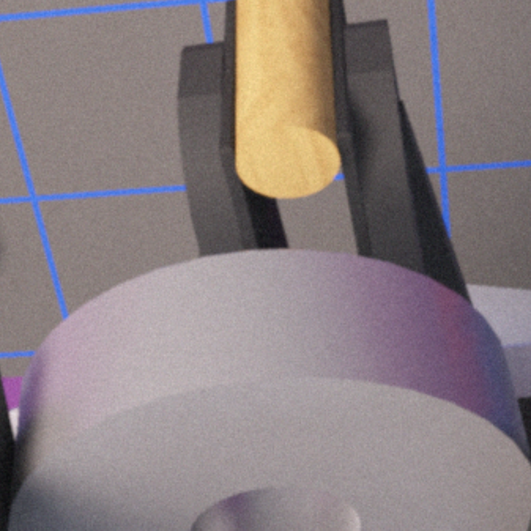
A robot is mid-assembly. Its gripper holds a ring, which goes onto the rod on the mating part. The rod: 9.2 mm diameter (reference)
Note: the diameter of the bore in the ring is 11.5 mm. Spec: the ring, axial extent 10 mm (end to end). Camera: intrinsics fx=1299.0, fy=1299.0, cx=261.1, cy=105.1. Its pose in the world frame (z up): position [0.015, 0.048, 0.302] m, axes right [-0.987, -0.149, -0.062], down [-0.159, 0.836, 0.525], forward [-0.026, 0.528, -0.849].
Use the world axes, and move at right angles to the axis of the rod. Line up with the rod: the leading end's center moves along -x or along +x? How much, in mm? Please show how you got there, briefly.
Move right ≈ 2.2 mm, along [-0.98, -0.17, -0.07]
Move farther from the camera ≈ 2.3 mm, along [-0.16, 0.97, -0.21]
x: 2.2 × -0.98 + 2.3 × -0.16 = -2.5 mm
Answer: -x, 2.5 mm

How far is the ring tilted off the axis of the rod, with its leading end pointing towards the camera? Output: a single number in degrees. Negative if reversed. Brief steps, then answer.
If it were straight, the ring would be seen about 57° from end-on
It's seen about 56° from end-on
Its rear end leans 57 - 56 = 1° closer to the camera, so its leading end points farther from the camera
Answer: -1

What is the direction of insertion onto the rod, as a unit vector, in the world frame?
[0.10, -0.20, -0.98]

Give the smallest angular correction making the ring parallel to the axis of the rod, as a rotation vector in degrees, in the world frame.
[-1, 3, -1]

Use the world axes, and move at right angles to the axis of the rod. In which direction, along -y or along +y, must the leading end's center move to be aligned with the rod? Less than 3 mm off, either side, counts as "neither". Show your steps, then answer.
Move right ≈ 2.2 mm, along [-0.98, -0.17, -0.07]
Move farther from the camera ≈ 2.3 mm, along [-0.16, 0.97, -0.21]
y: 2.2 × -0.17 + 2.3 × 0.97 = 1.9 mm
Answer: neither

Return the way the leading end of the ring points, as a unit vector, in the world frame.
[0.15, -0.18, -0.97]

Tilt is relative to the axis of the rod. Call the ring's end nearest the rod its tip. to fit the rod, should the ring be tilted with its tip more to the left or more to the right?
right

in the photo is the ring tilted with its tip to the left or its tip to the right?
left

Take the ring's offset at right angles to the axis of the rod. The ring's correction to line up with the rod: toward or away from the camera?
Away

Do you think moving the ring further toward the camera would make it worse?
Yes

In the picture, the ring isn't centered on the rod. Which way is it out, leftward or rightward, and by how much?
Leftward, 2.2 mm

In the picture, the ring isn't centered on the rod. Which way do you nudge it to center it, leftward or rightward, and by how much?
Rightward, 2.2 mm
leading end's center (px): [265, 405]
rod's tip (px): [287, 163]
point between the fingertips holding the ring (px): [272, 465]
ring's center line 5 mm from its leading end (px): [270, 465]
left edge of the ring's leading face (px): [22, 420]
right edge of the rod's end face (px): [339, 162]
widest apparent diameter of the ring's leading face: 488 px
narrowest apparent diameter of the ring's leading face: 279 px
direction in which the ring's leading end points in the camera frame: [-0.06, -0.68, 0.73]
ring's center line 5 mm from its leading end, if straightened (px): [266, 466]
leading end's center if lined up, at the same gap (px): [296, 421]
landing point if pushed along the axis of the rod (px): [262, 145]
